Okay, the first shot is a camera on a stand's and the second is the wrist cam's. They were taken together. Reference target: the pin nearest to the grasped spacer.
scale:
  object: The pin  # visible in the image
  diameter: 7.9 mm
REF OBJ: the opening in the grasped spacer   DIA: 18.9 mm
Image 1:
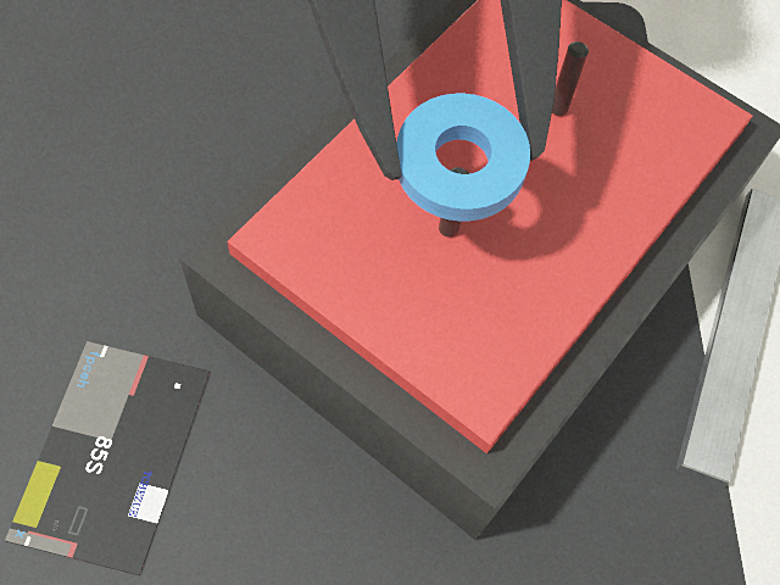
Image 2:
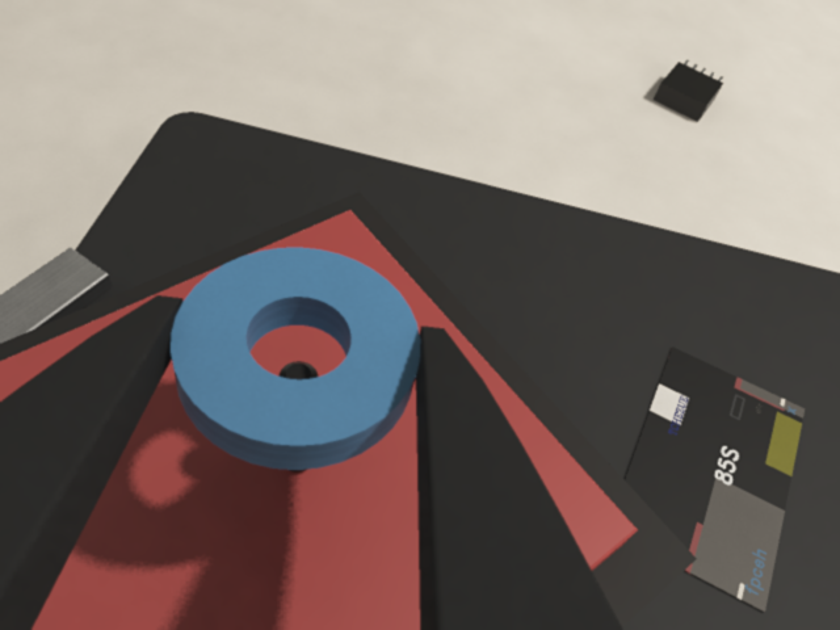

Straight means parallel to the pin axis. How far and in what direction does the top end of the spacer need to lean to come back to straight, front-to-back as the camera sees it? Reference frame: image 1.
3° away from the camera
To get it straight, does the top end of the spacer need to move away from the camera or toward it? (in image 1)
Away
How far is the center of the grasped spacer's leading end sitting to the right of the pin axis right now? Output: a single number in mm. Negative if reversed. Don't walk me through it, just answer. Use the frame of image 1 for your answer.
-0.4
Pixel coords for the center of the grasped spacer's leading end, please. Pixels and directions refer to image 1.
[460, 163]
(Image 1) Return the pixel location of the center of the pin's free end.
[459, 174]
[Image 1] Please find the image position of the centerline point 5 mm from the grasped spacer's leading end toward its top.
[462, 155]
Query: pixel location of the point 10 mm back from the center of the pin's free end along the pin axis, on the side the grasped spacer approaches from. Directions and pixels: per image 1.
[463, 157]
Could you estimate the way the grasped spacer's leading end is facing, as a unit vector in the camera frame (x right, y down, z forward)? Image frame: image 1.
[-0.04, 0.39, 0.92]
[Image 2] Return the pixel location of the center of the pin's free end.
[298, 373]
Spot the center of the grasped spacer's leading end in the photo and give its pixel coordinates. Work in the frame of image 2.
[298, 364]
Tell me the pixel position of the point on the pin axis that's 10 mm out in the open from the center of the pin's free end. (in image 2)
[298, 345]
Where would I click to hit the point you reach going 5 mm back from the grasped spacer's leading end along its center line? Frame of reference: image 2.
[298, 348]
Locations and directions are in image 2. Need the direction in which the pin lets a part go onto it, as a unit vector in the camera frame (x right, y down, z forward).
[-0.13, 0.59, 0.79]
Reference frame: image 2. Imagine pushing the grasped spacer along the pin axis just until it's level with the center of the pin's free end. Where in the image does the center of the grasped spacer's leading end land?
[297, 378]
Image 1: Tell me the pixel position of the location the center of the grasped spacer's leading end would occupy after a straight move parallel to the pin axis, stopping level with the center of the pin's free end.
[459, 171]
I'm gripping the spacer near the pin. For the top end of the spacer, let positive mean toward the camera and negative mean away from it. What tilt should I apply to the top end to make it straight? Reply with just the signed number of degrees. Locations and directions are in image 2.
2
